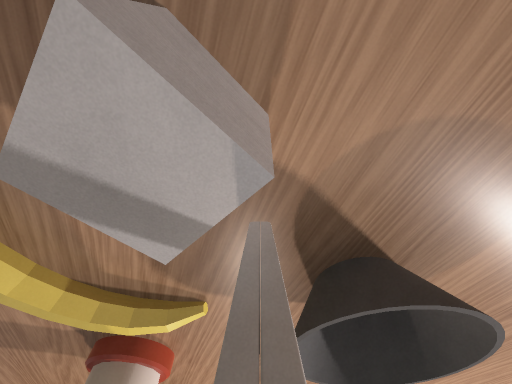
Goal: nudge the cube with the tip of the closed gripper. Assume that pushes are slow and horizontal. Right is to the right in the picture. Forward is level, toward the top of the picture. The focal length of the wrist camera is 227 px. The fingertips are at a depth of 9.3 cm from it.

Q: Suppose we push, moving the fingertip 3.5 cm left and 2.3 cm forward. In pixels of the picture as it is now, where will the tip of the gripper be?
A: (162, 181)

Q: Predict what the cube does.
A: It slides, and turns clockwise by about 20° (seen from above).
